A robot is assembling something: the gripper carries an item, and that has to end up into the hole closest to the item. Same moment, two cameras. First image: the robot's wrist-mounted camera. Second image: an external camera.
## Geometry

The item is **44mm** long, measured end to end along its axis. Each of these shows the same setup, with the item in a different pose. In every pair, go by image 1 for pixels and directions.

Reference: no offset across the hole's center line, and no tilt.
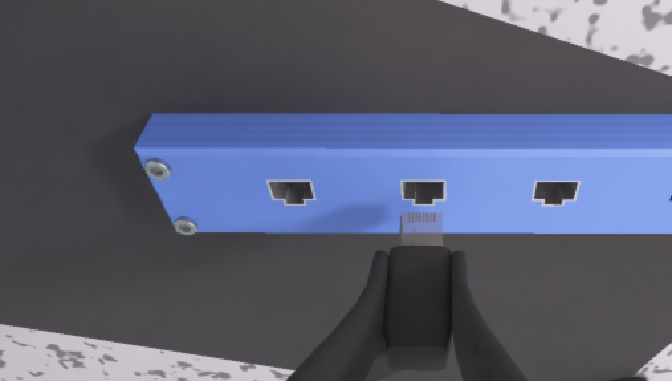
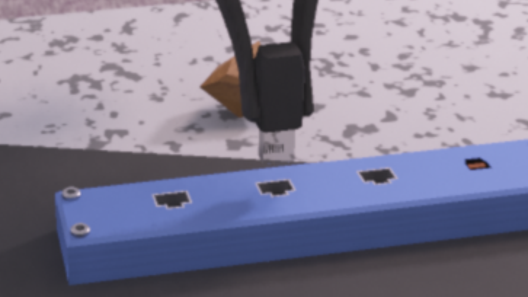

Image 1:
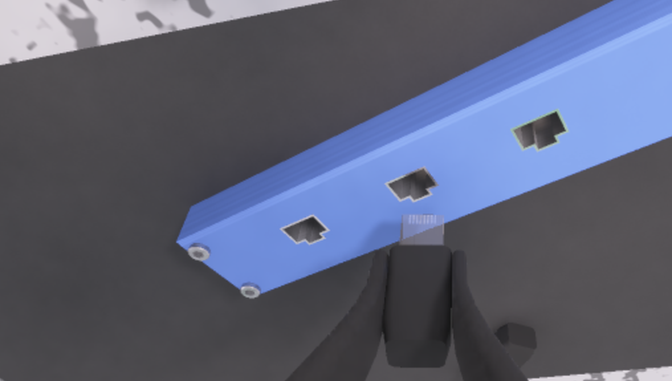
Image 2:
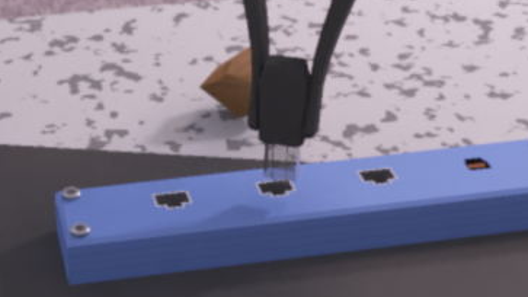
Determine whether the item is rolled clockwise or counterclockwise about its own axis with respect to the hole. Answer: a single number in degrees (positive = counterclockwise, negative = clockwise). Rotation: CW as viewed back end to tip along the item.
-29
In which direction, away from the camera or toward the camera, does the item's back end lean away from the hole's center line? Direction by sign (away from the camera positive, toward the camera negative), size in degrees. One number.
-4
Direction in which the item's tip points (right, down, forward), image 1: [0.01, -0.71, 0.71]

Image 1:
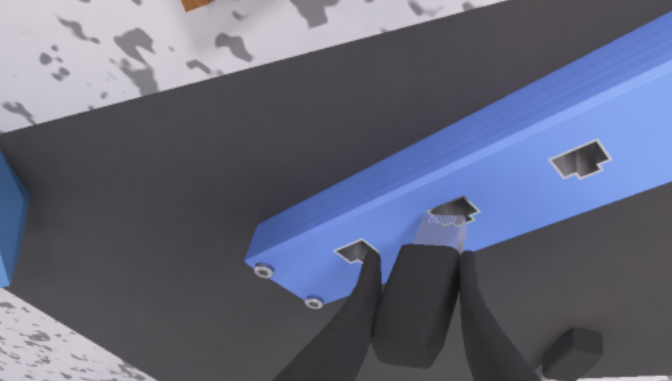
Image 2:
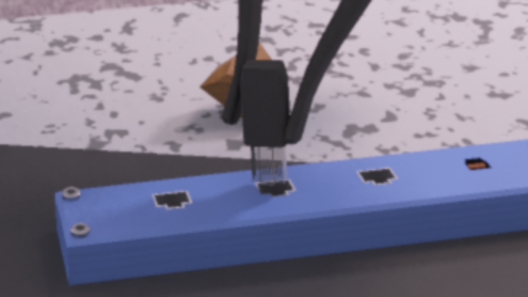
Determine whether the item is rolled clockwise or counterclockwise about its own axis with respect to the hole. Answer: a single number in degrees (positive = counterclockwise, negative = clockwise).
-27
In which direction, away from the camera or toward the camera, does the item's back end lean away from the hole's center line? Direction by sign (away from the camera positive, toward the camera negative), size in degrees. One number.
-7
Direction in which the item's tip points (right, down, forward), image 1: [0.24, -0.70, 0.67]

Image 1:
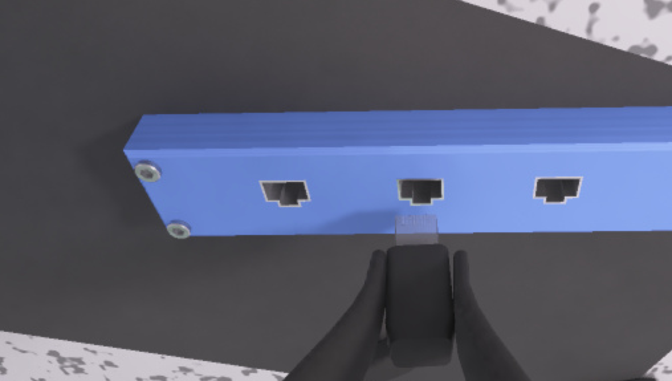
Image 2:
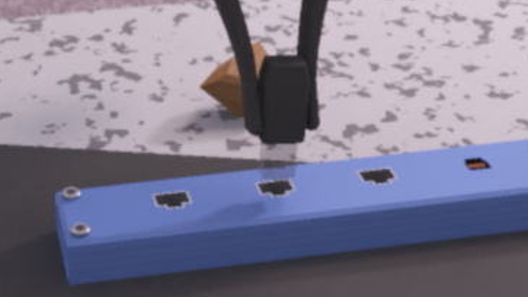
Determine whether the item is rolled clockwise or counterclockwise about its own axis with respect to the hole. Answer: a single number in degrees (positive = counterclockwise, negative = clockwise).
-1
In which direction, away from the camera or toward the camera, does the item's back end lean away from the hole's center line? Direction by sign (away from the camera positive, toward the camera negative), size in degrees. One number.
-5
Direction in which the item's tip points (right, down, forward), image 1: [-0.06, -0.70, 0.71]
